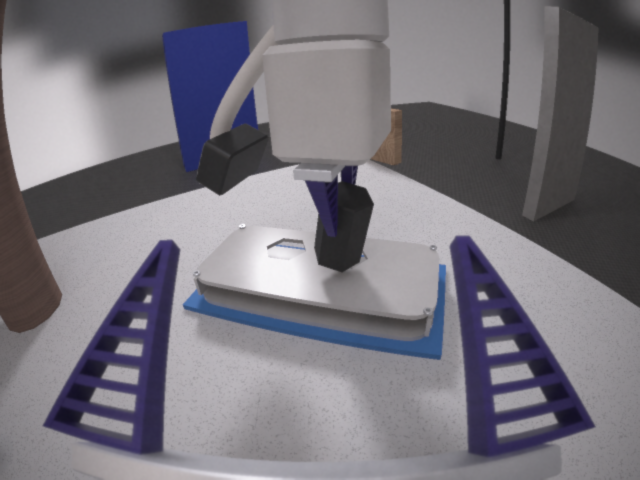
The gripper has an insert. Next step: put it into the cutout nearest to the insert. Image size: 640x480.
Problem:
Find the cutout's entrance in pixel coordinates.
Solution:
[345, 256]
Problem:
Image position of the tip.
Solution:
[336, 256]
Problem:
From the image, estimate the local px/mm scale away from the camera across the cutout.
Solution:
0.7
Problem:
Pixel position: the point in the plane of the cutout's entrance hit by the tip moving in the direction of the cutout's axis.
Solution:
[337, 268]
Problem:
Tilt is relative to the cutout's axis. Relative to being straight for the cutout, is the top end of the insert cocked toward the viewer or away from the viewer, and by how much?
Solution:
Toward the viewer, 10°
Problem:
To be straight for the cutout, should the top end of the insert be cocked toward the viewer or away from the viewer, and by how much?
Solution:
Away from the viewer, 10°
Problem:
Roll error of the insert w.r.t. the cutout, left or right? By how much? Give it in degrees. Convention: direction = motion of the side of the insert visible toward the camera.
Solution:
Left, 2°
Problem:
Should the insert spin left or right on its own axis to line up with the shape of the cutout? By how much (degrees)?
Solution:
Right, 2°
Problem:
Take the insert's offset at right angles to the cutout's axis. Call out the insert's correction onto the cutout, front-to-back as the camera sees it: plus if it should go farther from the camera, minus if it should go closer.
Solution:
+16.3 mm
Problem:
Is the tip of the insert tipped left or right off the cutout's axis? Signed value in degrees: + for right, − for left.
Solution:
-10
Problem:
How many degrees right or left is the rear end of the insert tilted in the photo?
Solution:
10° right.
